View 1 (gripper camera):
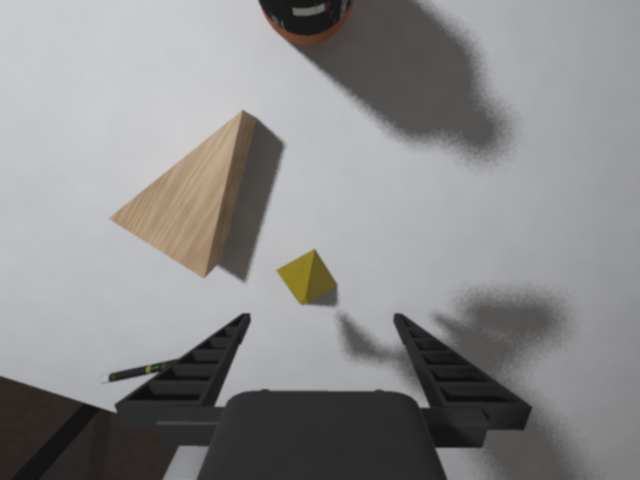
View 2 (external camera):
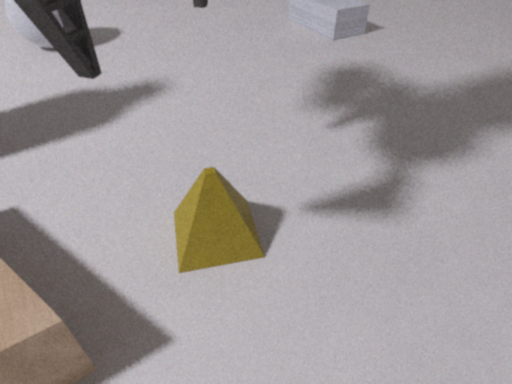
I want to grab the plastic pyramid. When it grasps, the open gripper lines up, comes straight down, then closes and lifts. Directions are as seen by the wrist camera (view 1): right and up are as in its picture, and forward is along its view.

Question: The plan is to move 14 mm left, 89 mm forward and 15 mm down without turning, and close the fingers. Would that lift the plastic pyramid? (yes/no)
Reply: no
